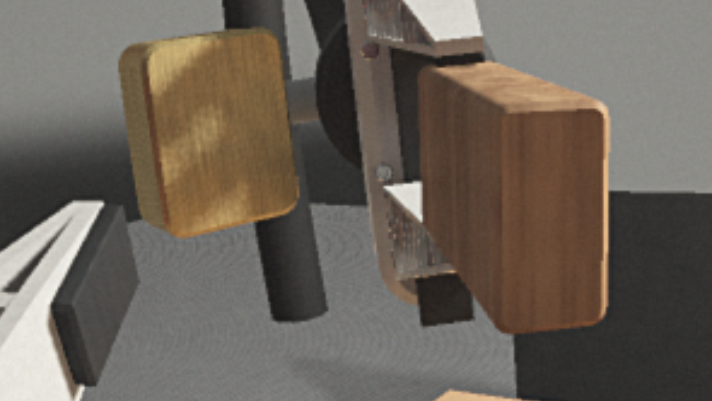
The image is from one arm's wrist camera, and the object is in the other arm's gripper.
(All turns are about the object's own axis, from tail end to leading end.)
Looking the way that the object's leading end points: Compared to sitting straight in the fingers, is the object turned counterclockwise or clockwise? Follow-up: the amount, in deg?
Counterclockwise, 4.4 degrees
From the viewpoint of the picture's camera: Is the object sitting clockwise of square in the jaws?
Yes
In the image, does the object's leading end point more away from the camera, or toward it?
Toward
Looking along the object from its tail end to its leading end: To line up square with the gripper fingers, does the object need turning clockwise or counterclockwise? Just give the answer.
Clockwise
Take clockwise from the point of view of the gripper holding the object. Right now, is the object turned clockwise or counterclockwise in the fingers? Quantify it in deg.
Counterclockwise, 4.4 degrees
